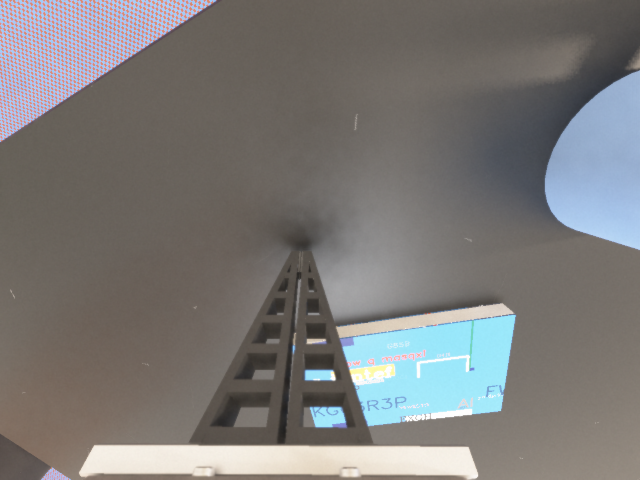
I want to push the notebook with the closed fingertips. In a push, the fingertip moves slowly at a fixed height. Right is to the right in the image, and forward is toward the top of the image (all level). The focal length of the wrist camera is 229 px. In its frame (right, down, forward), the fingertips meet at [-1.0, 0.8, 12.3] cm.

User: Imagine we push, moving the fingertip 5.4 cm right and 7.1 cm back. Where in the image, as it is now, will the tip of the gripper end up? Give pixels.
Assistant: [388, 354]

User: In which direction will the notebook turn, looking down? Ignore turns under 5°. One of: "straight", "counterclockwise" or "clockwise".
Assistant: straight

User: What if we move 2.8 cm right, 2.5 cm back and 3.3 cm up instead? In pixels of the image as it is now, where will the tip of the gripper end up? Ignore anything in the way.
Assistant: [361, 338]
